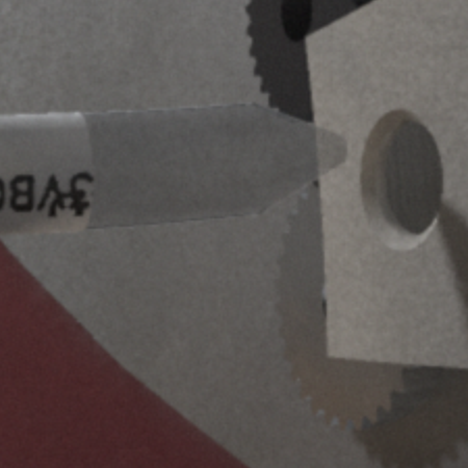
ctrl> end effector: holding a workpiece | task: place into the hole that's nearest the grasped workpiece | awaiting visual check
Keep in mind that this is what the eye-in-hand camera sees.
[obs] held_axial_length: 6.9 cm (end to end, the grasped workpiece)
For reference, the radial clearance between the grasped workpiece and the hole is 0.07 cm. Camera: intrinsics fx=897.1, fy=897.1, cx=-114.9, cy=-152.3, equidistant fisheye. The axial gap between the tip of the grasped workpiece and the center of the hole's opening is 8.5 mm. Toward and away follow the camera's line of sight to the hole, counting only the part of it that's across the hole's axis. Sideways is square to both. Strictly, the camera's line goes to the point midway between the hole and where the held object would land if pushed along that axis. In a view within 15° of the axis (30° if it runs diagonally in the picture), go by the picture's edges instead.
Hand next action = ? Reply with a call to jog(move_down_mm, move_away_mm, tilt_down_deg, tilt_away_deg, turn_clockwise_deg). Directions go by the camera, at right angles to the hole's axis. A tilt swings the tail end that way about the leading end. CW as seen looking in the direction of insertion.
jog(4.8, -0.8, -1, -5, 0)
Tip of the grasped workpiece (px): x=341, y=148
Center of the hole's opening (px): x=399, y=180
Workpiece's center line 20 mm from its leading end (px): x=194, y=164
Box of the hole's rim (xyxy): [366, 121, 435, 238]
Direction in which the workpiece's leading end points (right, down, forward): [1.00, 0.00, 0.00]
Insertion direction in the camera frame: [1.00, 0.05, 0.07]
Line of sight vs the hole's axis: 53 deg
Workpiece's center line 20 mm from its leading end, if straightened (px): x=199, y=160
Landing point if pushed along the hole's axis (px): x=393, y=143
